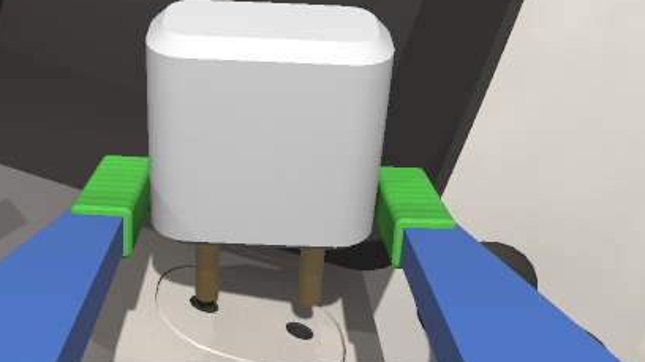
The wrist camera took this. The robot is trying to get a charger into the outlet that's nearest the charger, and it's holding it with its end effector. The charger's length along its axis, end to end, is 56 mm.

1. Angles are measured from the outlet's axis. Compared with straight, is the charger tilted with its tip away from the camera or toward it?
It's tilted with its tip away from the camera.

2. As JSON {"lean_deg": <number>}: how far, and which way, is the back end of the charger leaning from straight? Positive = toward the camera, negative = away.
{"lean_deg": 14}

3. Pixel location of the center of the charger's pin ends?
(257,298)

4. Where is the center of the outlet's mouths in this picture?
(252,317)

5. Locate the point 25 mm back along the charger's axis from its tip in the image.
(263,188)

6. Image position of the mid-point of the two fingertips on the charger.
(263,183)

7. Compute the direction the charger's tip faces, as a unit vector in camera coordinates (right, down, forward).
[-0.04, 0.88, 0.47]

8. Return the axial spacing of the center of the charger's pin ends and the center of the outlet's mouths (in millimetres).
3 mm

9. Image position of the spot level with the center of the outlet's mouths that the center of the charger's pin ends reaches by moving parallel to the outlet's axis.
(251,313)
